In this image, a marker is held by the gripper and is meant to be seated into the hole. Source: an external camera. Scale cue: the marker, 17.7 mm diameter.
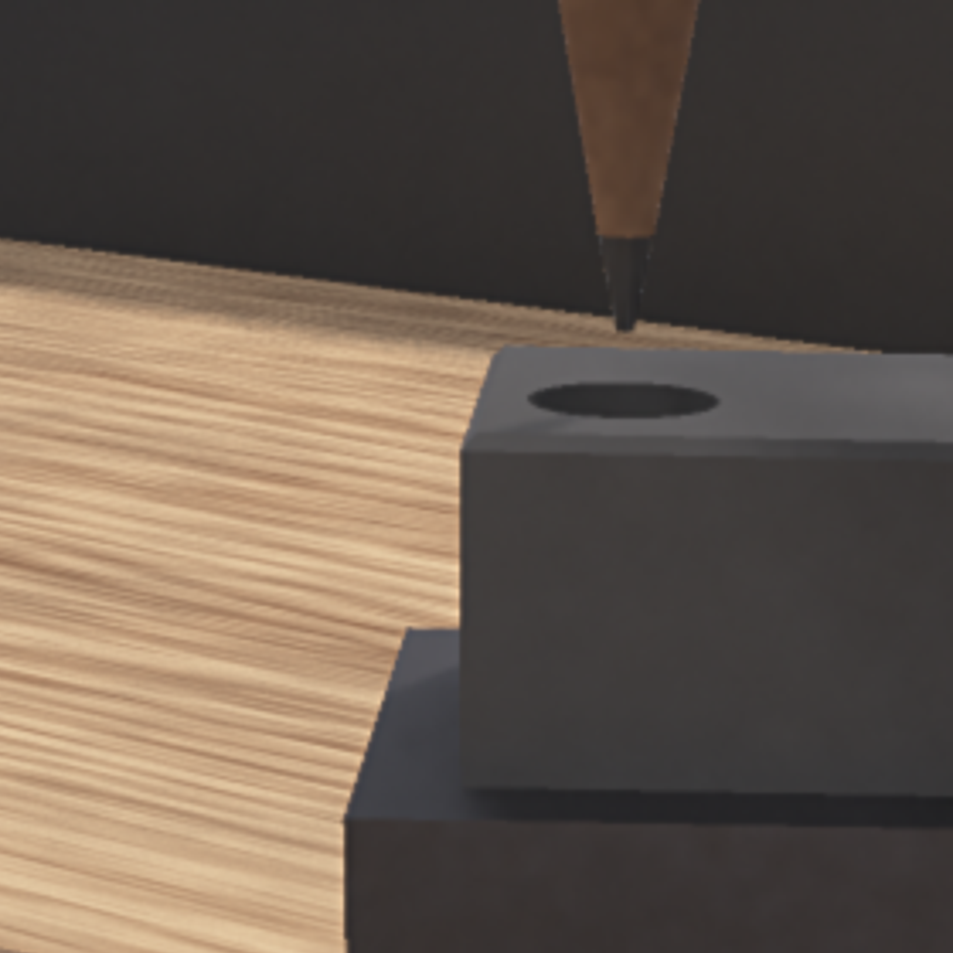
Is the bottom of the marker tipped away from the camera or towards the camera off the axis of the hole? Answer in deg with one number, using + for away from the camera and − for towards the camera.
0.0

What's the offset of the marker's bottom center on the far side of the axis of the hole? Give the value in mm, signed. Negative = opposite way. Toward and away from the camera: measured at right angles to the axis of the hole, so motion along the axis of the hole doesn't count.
-0.2

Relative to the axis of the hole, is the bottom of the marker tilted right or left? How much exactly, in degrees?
0.1 degrees right

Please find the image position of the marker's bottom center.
[625, 331]

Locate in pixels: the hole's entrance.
[623, 400]

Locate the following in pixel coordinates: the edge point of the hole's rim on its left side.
[526, 398]

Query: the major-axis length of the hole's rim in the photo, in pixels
192

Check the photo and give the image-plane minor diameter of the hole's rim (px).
36

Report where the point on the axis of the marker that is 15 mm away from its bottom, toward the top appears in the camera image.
[626, 171]

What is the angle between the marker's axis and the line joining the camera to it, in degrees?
80.4

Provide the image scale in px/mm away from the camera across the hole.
2.0

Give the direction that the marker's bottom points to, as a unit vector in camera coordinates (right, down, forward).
[-0.02, 0.95, 0.31]

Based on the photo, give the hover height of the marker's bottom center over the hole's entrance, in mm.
6.7

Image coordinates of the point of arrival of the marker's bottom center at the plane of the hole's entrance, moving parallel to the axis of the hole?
[624, 400]
